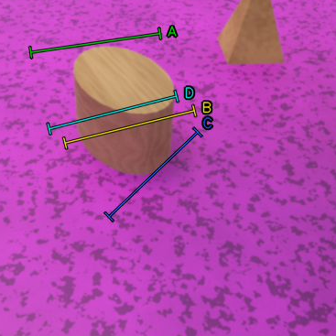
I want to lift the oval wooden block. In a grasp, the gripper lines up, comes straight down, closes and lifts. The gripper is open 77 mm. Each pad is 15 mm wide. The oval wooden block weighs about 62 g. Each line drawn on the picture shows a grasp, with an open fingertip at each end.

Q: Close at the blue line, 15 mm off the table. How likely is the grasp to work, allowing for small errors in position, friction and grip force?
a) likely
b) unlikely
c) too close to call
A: b
